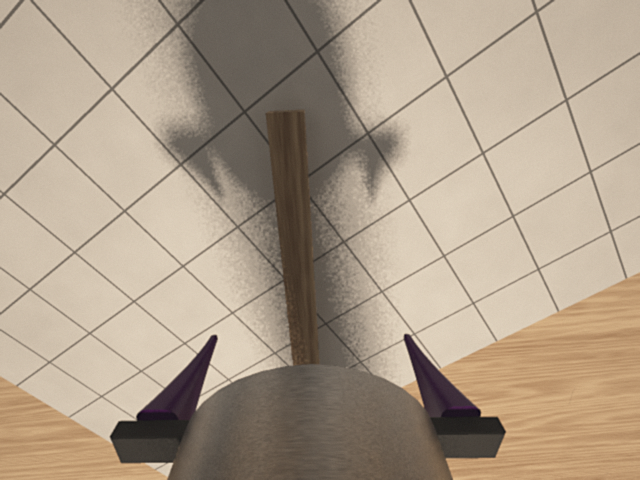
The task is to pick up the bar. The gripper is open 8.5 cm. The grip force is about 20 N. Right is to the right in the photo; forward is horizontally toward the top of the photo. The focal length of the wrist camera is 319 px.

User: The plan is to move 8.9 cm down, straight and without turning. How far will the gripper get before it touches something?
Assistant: About 7.1 cm

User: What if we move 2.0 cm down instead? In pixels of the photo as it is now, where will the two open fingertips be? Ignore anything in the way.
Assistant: (228, 309) and (393, 309)

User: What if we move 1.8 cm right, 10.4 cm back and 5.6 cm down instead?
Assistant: (281, 389) and (393, 388)

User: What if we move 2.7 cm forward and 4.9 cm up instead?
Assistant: (157, 386) and (458, 383)

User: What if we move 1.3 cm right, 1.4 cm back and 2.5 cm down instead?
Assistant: (257, 324) and (412, 323)

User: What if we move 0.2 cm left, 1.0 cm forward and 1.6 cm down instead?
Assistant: (219, 296) and (393, 296)

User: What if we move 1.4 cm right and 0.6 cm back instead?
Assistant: (250, 346) and (432, 345)

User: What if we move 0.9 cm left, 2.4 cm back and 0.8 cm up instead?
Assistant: (201, 389) and (384, 388)
